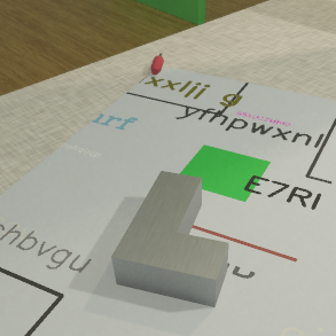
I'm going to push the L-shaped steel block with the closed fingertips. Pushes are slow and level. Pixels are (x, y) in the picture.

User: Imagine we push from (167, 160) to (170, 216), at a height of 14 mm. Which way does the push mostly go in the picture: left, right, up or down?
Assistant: down

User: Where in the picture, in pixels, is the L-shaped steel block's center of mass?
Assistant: (170, 238)

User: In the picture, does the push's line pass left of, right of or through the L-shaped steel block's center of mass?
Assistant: Through it

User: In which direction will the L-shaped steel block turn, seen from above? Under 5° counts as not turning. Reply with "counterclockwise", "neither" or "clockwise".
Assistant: neither
